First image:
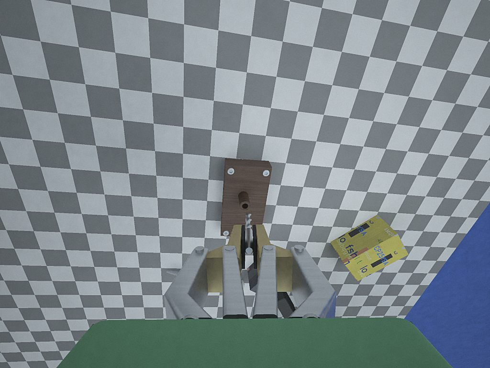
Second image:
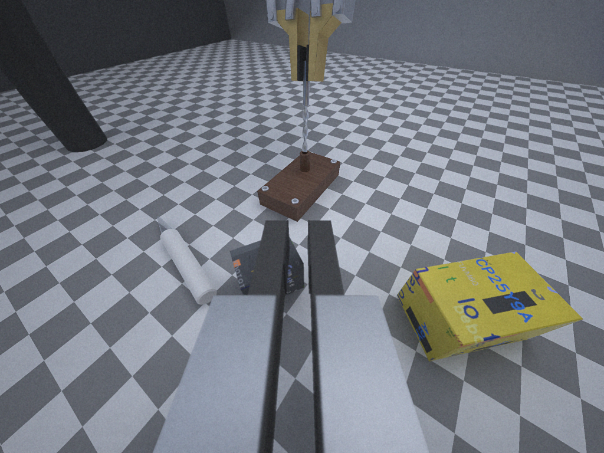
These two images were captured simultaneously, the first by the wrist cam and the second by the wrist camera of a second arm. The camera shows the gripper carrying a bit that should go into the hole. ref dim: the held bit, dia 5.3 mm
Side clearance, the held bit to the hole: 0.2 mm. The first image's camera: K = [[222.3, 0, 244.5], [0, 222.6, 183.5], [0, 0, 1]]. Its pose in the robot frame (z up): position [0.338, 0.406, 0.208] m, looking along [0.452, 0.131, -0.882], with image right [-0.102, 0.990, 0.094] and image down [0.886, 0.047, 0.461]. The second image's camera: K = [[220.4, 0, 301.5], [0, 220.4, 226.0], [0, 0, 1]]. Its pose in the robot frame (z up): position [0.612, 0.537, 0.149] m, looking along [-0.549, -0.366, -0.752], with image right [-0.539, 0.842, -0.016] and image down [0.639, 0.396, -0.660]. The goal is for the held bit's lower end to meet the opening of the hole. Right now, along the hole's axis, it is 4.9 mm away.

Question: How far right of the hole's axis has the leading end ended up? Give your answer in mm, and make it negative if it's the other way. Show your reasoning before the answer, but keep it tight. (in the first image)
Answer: Leading end at (248, 214), hole at (245, 206)
Gap along the axis ≈ 4.9 mm
Pushed straight in, it lands at (247, 211)
Its miss has a component of 1.9 px right
Scale that way ≈ 1.08 px/mm
Offset = 1.9 / 1.08 = 1.8 mm
Final answer: 1.8

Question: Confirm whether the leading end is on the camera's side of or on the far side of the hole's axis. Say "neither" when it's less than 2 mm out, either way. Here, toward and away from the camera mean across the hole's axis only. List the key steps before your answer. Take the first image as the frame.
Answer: The first image: leading end at (248, 214), hole at (245, 206)
The second image: leading end at (304, 151), hole at (304, 152)
Let g be the gap along the axis, d the offset away from the first image's camera, and s the offset to the right in the first image
s ≈ 1.8 mm
In the first image it looks 7.9 mm out along the axis: 0.55 g + 0.83 d - 0.01 s = 7.9
In the second image it looks 0.9 mm out along the axis: 0.86 g - 0.48 d - 0.15 s = 0.9
Solving: g = 4.9 mm, d = 6.3 mm
Final answer: Far side

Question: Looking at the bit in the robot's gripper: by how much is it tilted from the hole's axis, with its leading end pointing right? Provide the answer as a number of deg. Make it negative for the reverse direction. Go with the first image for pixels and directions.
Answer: 3

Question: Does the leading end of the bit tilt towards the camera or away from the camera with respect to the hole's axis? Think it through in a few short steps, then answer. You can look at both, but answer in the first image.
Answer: Leading end at (248, 214)
50 mm back along its center line: (248, 238)
If it were straight, that would be at (256, 254)
The difference has a component of 15.3 px towards the camera
At about 1.06 px/mm, that's 15.3 / 1.06 = 14.4 mm
Its back end leans asin(14.4 / 50) = 17° that way, so its leading end points away from the camera
Final answer: Away
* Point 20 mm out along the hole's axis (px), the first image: (247, 219)
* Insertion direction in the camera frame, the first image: [-0.09, -0.46, 0.88]
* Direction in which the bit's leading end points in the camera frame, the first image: [0.01, -0.20, 0.98]
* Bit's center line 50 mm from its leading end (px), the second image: (306, 87)
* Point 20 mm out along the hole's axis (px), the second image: (304, 132)
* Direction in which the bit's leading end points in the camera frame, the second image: [-0.02, 0.85, 0.53]
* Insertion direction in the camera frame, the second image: [0.02, 0.66, 0.75]
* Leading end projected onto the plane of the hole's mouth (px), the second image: (304, 156)

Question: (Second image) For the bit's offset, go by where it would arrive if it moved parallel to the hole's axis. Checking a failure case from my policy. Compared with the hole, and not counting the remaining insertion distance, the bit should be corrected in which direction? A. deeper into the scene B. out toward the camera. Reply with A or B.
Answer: A
